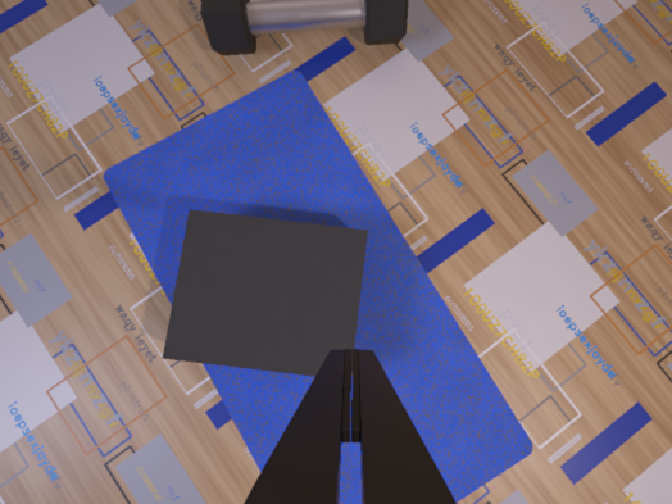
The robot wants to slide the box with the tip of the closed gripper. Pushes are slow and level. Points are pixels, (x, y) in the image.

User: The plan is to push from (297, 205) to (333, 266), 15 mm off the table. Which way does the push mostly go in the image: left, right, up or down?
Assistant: down

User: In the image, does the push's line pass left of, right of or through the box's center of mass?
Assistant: Right of it

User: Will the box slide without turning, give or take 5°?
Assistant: No
